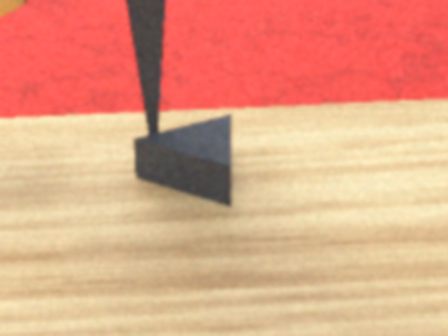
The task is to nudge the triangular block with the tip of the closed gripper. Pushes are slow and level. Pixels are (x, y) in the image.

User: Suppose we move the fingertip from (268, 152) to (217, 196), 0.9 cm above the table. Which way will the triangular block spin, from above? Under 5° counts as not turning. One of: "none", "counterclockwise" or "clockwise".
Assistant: clockwise
